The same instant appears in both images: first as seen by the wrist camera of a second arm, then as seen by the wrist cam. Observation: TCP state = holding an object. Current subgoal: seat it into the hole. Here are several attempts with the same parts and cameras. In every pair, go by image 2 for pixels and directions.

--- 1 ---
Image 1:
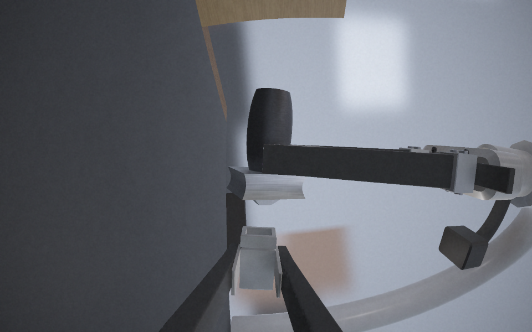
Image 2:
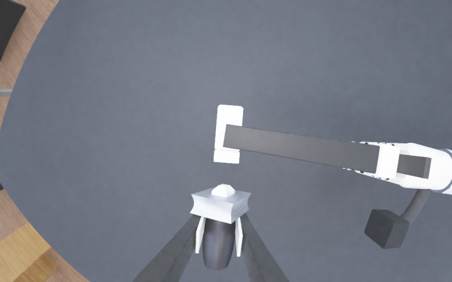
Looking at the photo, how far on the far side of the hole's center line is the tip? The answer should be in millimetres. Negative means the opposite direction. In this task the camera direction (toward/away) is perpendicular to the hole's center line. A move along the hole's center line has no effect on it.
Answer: -2

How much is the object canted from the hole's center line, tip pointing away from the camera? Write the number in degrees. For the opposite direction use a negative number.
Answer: 2

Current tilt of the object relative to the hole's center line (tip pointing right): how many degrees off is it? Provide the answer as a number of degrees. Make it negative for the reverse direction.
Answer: 1

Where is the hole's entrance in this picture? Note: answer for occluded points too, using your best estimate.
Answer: (226, 161)

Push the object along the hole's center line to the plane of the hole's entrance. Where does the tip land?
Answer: (226, 161)

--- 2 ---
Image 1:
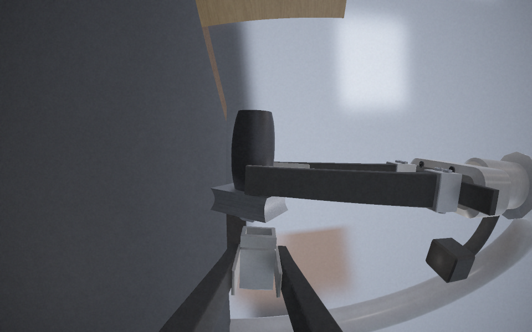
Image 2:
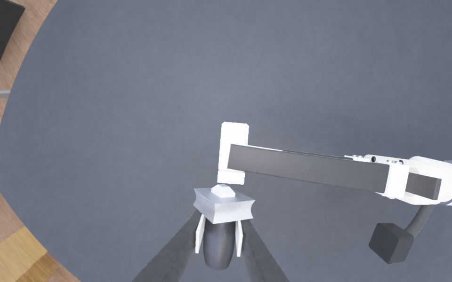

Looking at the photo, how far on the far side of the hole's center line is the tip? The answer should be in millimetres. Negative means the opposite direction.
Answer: 6

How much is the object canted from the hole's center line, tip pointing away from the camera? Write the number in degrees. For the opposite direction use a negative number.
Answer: 0

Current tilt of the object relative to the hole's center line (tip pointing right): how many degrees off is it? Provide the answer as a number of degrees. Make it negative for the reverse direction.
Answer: 0

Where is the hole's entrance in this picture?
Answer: (230, 180)

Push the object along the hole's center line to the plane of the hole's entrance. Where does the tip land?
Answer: (224, 178)

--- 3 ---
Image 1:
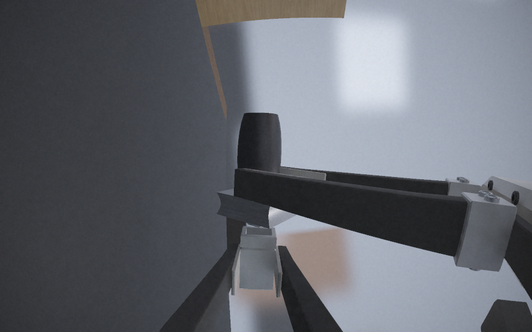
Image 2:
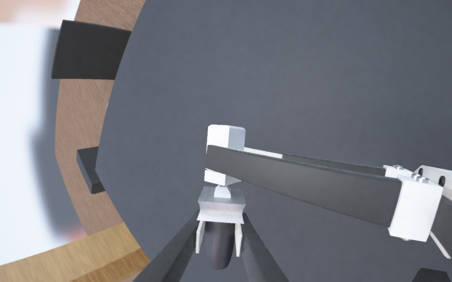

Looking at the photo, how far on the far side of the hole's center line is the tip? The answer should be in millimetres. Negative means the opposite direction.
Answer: 2

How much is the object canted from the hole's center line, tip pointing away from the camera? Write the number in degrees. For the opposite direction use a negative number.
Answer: -1

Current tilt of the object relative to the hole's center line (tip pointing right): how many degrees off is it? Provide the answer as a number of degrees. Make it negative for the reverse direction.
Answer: 0

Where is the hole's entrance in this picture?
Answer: (223, 181)

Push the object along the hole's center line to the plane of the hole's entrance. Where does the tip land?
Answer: (223, 180)
